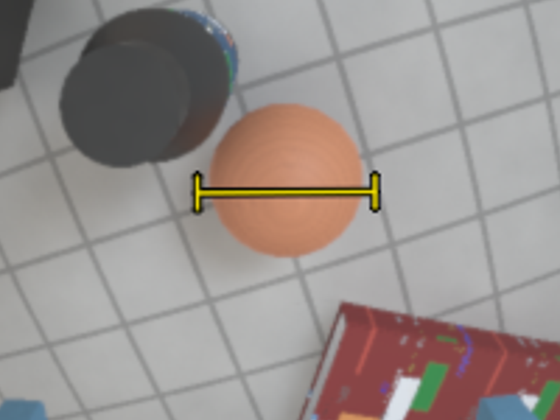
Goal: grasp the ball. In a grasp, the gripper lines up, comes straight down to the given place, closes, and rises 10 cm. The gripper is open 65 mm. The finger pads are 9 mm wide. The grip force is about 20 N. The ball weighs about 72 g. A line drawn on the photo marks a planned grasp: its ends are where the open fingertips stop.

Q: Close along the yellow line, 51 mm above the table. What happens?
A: It slips out of the fingers as they lift.
